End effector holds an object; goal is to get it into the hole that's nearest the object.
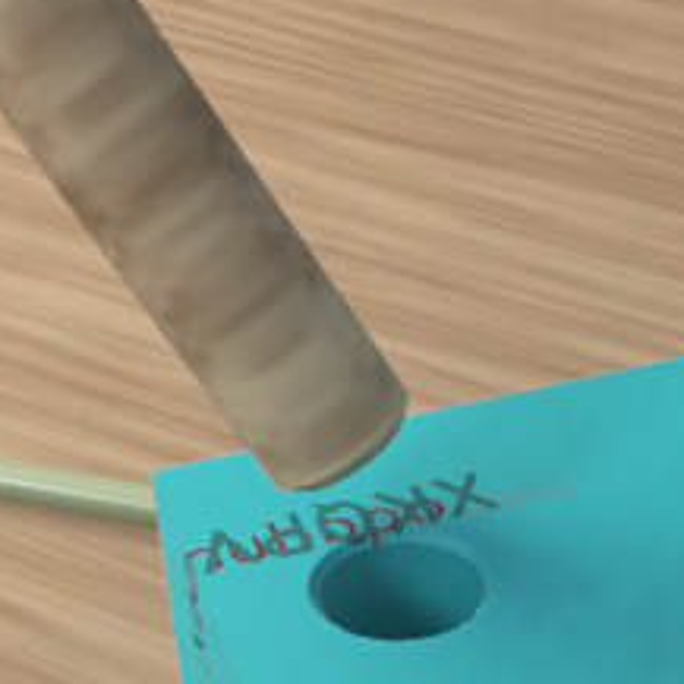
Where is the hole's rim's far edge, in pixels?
[397, 534]

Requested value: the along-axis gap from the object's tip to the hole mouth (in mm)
11.0 mm

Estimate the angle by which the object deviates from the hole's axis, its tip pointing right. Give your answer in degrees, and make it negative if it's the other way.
30

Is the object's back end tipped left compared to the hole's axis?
yes

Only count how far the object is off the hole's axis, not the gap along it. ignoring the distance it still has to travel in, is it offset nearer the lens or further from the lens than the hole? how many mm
further from the lens, 10.1 mm

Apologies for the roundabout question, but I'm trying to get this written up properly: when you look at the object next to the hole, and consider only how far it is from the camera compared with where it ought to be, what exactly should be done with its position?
Move it closer to the camera

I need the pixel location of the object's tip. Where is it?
[350, 451]

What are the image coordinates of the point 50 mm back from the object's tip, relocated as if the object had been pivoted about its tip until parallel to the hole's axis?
[319, 11]

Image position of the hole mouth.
[401, 582]

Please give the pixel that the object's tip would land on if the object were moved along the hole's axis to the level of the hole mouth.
[355, 532]

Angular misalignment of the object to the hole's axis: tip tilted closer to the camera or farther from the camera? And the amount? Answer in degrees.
closer, 11°

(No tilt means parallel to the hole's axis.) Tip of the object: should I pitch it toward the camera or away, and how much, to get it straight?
Away, 11°
